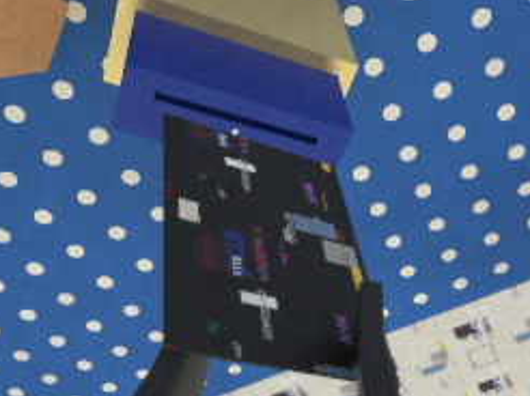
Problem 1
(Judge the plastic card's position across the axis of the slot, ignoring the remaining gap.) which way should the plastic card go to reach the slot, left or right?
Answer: left

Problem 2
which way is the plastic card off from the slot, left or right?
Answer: right

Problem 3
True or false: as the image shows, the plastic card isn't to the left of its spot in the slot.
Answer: True

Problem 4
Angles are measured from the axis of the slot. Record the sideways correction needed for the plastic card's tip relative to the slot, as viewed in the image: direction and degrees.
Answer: Right, 3°

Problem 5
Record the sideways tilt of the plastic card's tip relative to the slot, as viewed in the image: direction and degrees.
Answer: Left, 3°

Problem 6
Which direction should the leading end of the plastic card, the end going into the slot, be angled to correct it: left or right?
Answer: right

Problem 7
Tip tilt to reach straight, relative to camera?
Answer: 2° away from the camera.

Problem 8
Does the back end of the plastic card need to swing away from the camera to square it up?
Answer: No

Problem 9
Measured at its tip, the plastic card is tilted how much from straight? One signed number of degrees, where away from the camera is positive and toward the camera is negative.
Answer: -2°

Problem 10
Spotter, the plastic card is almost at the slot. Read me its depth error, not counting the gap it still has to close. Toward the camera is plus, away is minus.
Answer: +9.3 mm

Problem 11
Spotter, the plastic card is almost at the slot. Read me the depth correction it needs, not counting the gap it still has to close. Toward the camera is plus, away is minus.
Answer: -9.3 mm

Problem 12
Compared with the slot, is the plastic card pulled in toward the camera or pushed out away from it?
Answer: Pulled in

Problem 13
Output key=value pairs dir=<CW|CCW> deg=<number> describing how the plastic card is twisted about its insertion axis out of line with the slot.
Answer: dir=CW deg=4

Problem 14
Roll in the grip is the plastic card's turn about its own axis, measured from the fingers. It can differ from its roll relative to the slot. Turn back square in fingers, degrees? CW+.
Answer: -27°

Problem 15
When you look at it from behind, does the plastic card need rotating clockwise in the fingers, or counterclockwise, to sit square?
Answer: counterclockwise

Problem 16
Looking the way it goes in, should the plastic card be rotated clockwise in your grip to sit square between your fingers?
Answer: No
